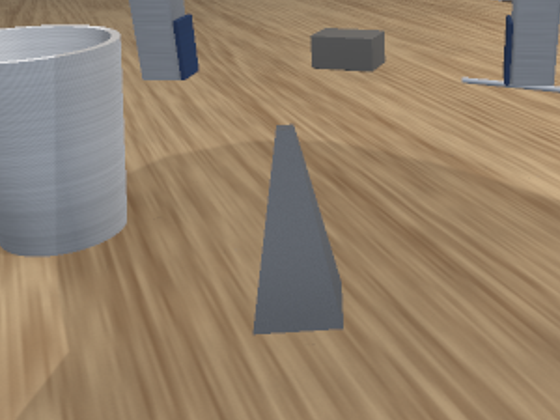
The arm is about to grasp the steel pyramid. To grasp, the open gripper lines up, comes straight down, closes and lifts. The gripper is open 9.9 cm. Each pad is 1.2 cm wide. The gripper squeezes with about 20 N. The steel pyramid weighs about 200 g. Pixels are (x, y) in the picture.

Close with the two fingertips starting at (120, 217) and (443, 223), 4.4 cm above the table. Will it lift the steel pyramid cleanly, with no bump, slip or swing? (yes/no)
no
